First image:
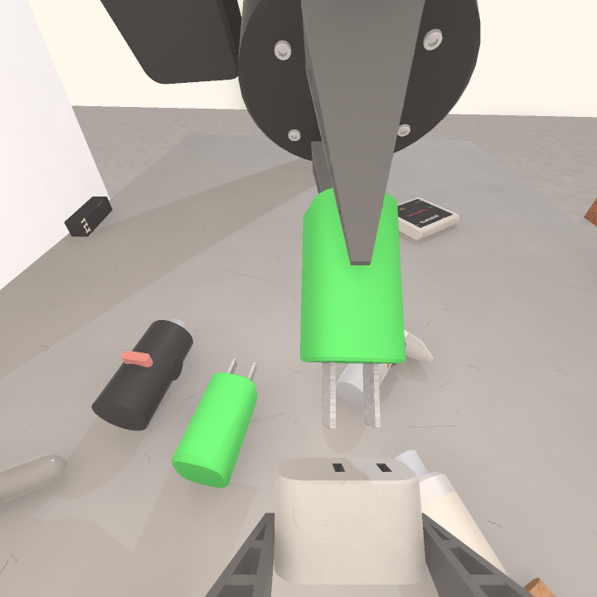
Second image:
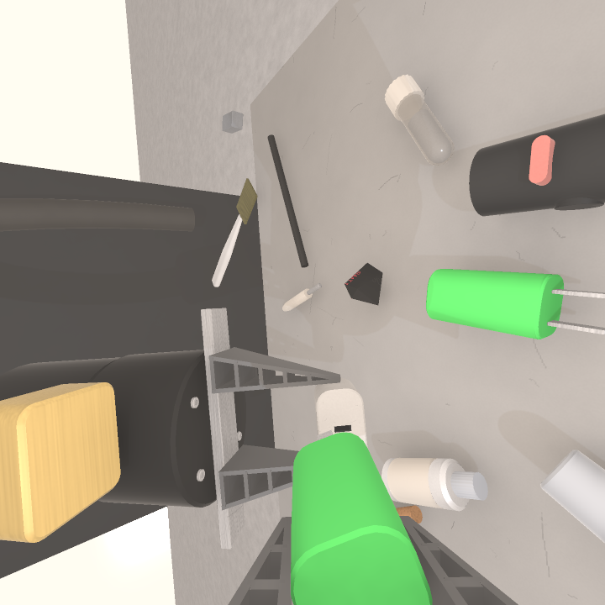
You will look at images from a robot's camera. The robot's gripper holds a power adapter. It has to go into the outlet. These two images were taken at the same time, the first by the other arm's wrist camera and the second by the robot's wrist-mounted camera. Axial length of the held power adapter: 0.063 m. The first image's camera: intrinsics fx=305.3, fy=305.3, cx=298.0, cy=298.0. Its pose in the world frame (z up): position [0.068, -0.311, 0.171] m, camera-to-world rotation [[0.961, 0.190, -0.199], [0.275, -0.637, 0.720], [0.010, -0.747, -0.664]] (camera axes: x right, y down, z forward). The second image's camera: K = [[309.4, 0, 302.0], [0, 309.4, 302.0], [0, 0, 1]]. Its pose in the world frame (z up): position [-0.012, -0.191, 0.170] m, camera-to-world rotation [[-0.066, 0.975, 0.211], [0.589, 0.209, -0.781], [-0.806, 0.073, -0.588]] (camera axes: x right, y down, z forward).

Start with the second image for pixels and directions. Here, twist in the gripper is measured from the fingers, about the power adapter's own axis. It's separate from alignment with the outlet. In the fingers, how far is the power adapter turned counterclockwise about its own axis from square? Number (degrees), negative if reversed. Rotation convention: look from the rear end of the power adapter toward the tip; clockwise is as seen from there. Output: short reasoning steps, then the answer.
Across its tip, its midline runs from [322, 451] to [337, 445]
Square in the fingers, that would run from [322, 448] to [337, 448]
So it's rolled about 21° counterclockwise
=> 21
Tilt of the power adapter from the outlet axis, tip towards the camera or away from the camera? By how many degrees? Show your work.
If it were straight, the power adapter would be seen about 25° from end-on
It's seen about 26° from end-on
Its rear end leans 26 - 25 = 1° away from the camera, so its tip points towards the camera
=> 1° towards
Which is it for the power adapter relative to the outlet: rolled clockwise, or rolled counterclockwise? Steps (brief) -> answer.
Across its tip, its midline runs from [322, 451] to [337, 445]
Matched to the outlet, that would run from [322, 449] to [337, 447]
So it's rolled about 16° counterclockwise
=> Counterclockwise
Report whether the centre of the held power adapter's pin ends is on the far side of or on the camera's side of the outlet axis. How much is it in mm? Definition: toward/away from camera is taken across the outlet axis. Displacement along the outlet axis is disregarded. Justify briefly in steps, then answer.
The second image: tip at [330, 448], outlet at [344, 443]
The first image: tip at [350, 426], outlet at [360, 467]
Let g be the gap along the axis, d the offset away from the second image's camera, and s the offset to the right in the second image
s ≈ -6.4 mm
In the second image it looks 0.3 mm out along the axis: 0.42 g + 0.91 d + 0.05 s = 0.3
In the first image it looks 9.4 mm out along the axis: 0.96 g + 0.1 d + 0.25 s = 9.4
Solving: g = 12.0 mm, d = -4.8 mm
=> 4.8 mm to the camera's side
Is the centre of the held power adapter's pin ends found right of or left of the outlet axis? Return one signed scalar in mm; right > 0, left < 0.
-6.4
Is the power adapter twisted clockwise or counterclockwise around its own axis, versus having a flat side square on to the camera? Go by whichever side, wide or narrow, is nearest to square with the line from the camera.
Counterclockwise
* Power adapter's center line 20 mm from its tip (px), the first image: [349, 351]
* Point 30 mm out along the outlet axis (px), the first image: [356, 358]
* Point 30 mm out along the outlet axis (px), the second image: [356, 480]
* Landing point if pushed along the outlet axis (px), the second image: [327, 436]
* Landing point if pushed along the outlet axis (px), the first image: [352, 476]
